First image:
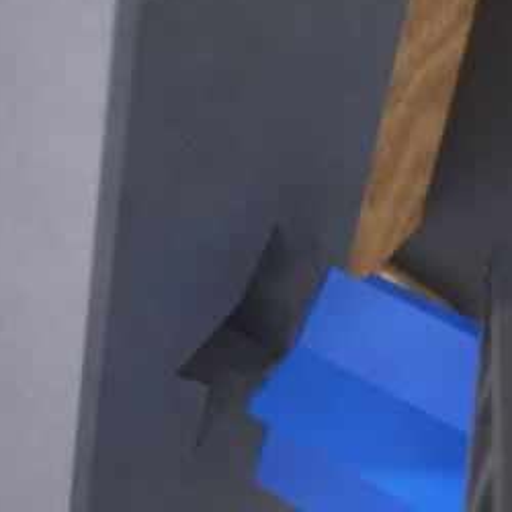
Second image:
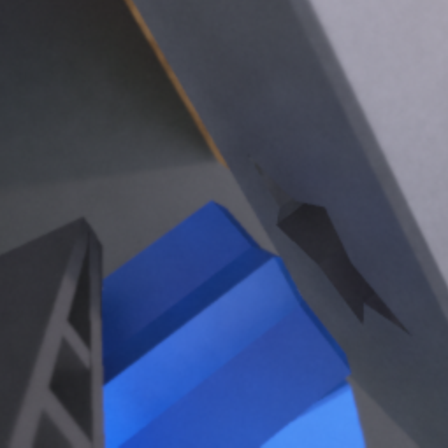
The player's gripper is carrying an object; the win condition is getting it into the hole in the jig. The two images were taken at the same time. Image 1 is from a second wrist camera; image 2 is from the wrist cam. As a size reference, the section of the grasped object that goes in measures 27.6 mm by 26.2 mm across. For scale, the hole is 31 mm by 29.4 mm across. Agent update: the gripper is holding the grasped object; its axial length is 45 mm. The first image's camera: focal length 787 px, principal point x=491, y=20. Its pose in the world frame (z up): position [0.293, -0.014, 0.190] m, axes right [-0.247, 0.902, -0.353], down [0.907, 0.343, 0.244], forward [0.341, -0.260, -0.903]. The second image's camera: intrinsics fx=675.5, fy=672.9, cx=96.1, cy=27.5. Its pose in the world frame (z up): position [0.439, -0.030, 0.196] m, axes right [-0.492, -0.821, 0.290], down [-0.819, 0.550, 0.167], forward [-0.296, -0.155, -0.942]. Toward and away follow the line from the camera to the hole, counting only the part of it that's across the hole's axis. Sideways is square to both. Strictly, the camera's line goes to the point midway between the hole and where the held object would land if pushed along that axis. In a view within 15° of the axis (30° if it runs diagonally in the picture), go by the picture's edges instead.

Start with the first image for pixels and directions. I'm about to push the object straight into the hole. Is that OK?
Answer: Yes. It's lined up and straight, so push it straight in.

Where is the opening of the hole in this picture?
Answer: x=257, y=325

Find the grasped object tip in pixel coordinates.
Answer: x=303, y=356

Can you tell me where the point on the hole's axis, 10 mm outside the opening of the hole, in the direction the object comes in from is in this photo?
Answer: x=324, y=361

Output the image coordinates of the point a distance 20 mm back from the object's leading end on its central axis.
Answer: x=448, y=433

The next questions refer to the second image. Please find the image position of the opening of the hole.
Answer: x=320, y=247

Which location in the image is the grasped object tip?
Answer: x=282, y=282

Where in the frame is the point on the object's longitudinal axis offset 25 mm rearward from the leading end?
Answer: x=136, y=395

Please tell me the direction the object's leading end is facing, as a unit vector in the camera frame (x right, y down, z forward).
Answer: [0.82, -0.55, 0.15]

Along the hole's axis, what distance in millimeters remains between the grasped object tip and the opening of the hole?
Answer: 7.6 mm

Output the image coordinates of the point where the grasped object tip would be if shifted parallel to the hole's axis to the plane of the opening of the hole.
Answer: x=323, y=250

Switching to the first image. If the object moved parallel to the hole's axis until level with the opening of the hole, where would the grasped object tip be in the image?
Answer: x=253, y=329
